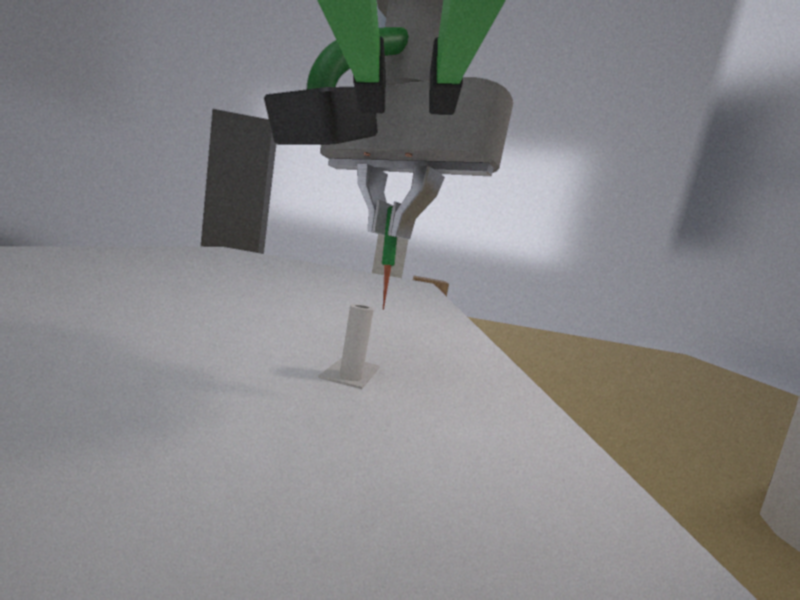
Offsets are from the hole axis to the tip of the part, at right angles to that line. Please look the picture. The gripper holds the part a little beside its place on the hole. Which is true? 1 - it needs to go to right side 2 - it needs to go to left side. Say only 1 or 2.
2
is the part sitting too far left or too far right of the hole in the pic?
too far right
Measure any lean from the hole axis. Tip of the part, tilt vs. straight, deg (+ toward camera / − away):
14°
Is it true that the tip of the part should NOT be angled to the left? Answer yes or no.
no
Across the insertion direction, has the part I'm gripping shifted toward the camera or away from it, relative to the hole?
It has shifted toward the camera.
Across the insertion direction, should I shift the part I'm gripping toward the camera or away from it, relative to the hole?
I should shift it away from the camera.
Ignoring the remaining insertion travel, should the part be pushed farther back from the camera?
Yes.
